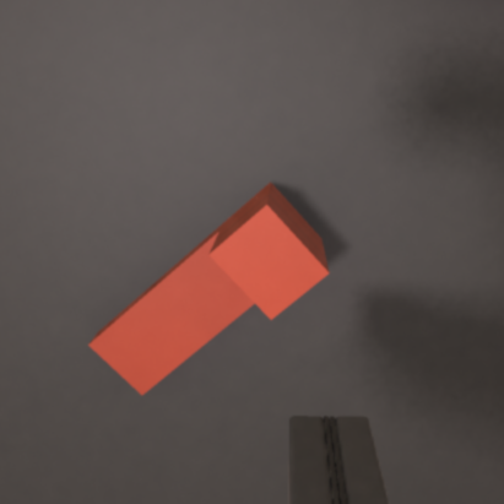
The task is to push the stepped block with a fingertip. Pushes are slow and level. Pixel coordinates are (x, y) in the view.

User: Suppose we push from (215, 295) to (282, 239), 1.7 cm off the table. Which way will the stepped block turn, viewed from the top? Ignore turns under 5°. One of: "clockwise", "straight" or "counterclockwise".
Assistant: straight
